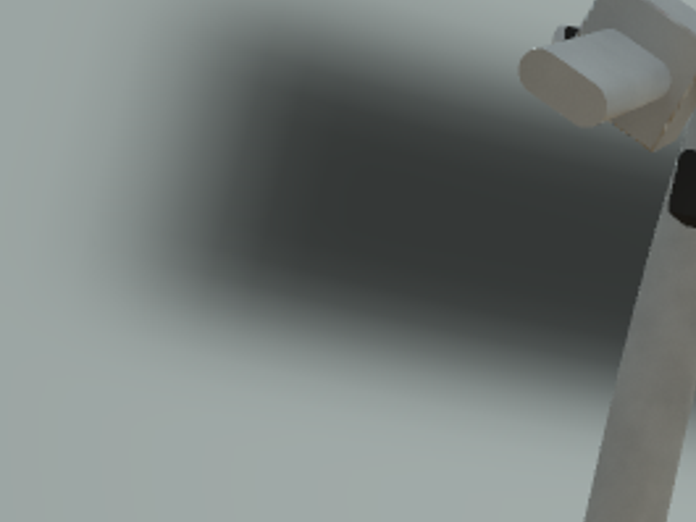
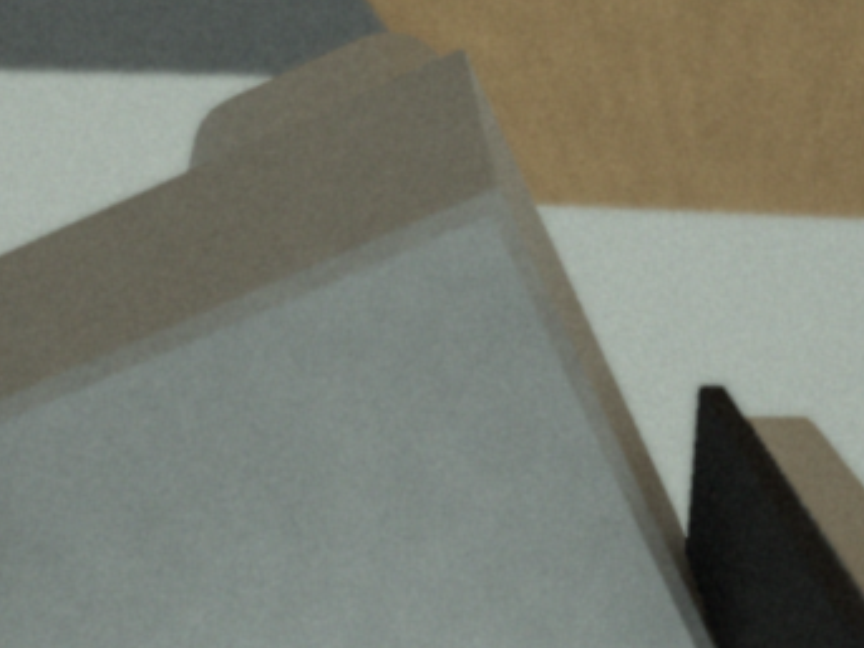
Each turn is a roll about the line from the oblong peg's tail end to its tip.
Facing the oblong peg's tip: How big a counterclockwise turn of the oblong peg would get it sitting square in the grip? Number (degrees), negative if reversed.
26

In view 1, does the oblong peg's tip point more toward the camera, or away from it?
toward

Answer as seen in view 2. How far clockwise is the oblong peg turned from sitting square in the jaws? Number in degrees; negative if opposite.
-26
